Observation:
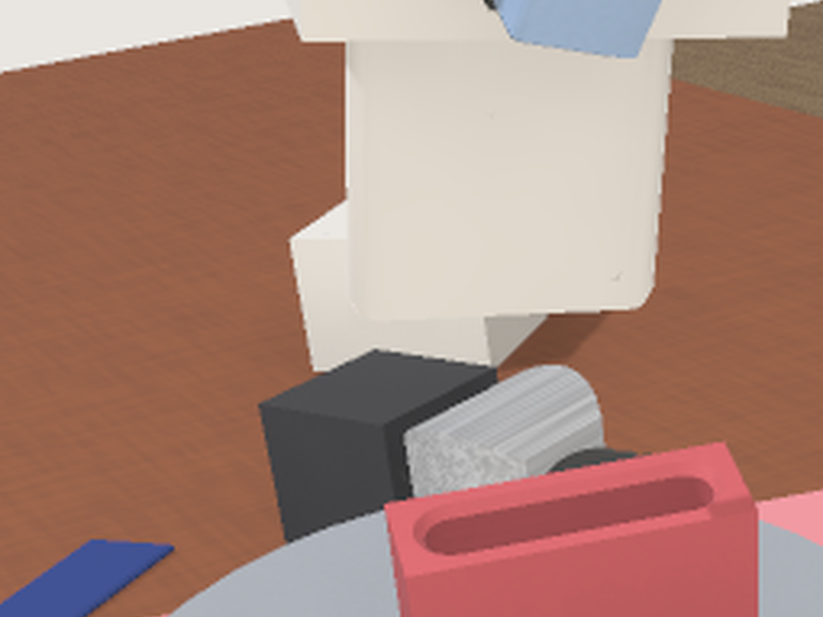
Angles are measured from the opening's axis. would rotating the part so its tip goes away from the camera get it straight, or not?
yes

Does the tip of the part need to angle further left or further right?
Further right

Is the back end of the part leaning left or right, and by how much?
Right, 6.7°

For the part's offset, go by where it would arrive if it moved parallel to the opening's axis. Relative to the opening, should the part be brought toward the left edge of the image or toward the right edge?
It should be brought toward the right edge.

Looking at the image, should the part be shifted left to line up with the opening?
No

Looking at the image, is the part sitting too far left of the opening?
Yes
